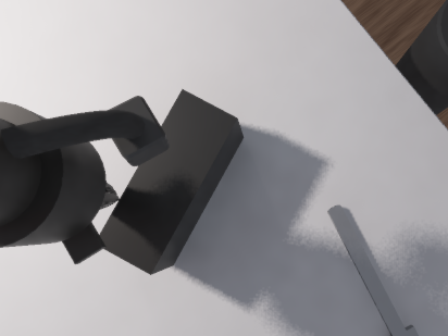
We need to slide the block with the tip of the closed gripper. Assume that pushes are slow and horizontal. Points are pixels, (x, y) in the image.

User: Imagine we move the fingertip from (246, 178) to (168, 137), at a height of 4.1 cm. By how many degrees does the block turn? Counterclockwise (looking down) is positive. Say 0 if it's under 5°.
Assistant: 43
